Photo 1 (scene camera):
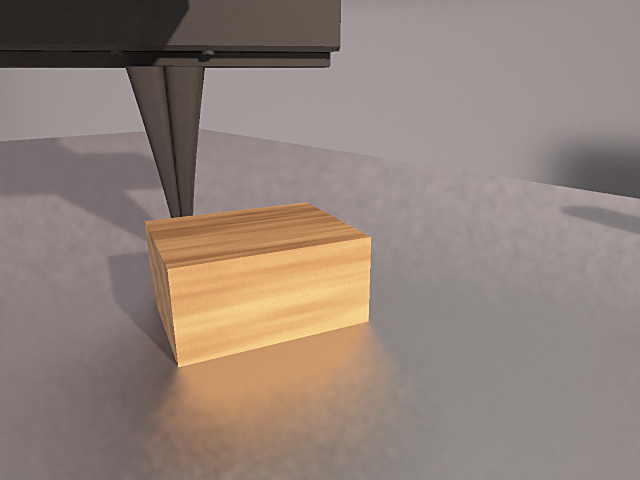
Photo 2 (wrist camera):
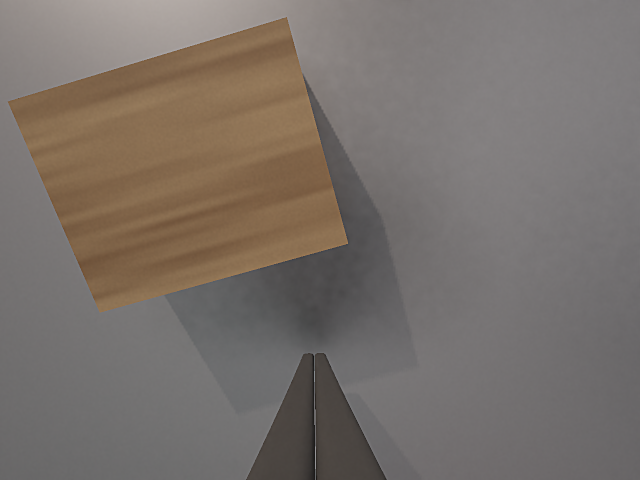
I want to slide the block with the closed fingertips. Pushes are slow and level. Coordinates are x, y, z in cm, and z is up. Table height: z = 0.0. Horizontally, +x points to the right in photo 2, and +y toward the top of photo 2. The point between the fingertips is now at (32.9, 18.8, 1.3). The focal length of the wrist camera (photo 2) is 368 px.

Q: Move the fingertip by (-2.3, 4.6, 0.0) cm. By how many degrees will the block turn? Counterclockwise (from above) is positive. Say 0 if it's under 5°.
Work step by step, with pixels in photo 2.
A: The push goes from (314, 370) to (233, 228).
In photo 2, it goes mostly up.
The center of mass is at (205, 173).
The push's line passes through the center of mass.
Pushing up, through the center of mass, slides it with almost no turn.
Answer: 0
